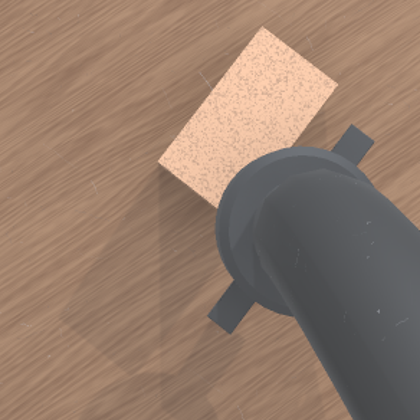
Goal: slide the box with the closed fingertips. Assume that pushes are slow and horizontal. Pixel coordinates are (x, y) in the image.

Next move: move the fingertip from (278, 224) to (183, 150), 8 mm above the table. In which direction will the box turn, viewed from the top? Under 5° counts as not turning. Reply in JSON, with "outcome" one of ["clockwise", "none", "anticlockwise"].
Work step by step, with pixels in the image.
In the image, it goes mostly left.
The center of mass is at (244, 126).
The push's line passes below the center of mass.
Pushing left, below the center of mass, turns it clockwise.
Answer: {"outcome": "clockwise"}
